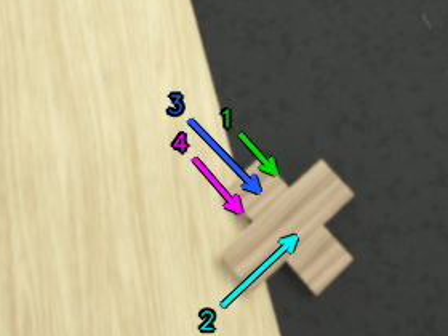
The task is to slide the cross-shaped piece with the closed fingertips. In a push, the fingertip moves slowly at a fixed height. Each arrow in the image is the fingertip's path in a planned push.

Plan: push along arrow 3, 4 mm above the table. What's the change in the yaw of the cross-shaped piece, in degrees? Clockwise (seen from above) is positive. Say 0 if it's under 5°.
0
